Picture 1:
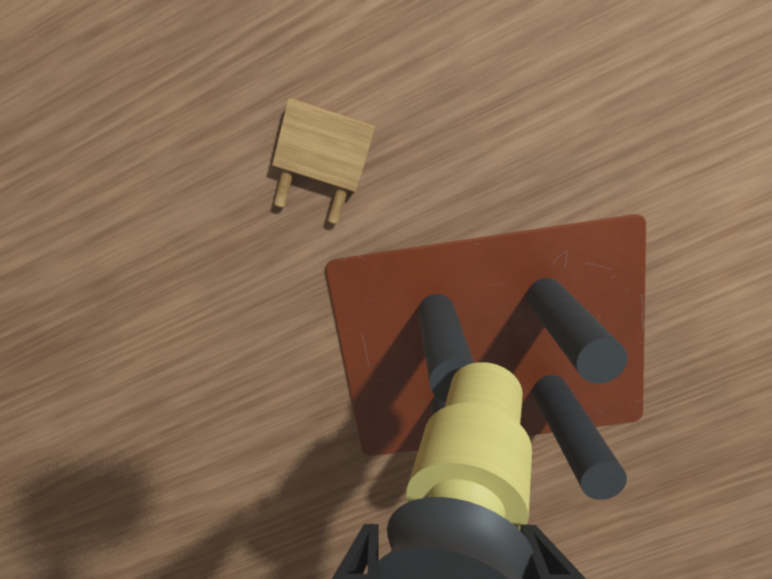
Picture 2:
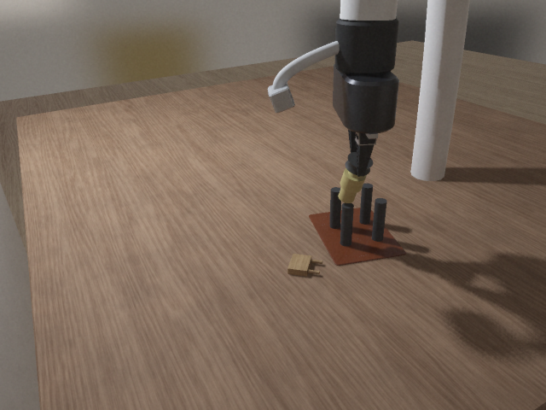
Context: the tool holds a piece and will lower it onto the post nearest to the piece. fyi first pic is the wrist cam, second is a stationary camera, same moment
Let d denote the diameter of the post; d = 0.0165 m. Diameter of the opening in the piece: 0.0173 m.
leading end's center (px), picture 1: (486, 390)
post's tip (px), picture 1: (454, 381)
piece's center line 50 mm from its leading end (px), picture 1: (462, 525)
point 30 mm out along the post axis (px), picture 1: (467, 435)
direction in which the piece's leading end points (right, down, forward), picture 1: [0.28, -0.47, 0.83]
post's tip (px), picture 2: (347, 205)
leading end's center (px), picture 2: (346, 197)
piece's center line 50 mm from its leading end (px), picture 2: (356, 170)
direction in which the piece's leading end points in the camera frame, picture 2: [-0.15, 0.70, 0.70]
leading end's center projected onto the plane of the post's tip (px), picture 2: (345, 202)
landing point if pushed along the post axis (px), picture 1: (482, 379)
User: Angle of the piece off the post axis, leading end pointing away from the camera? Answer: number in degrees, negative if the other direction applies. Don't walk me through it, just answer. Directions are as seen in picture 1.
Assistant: -5
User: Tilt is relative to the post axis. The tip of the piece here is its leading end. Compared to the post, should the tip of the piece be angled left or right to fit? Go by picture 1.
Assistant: Left.
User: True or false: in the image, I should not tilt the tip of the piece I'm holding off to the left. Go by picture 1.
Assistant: False
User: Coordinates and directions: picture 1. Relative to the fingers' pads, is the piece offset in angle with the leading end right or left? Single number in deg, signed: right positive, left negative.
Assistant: 16
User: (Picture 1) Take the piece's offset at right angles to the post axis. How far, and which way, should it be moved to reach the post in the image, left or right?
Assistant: 9 mm left
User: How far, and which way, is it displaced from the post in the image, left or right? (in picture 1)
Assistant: 9 mm right
